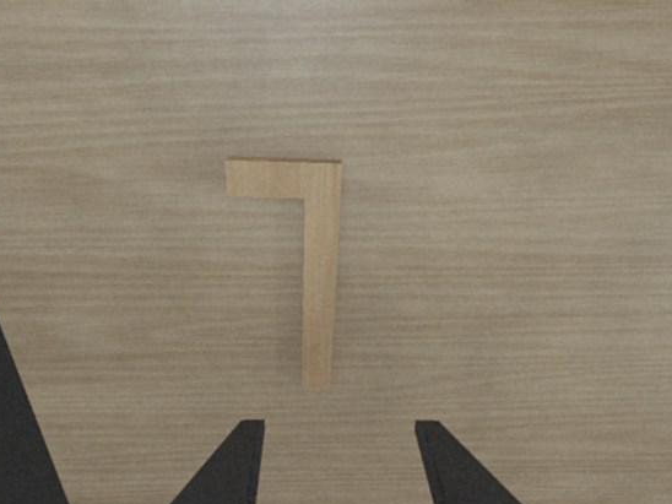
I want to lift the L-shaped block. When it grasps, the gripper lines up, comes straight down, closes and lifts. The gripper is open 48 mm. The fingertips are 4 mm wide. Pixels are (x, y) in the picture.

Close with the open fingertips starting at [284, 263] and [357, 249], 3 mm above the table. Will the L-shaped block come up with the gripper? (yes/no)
yes
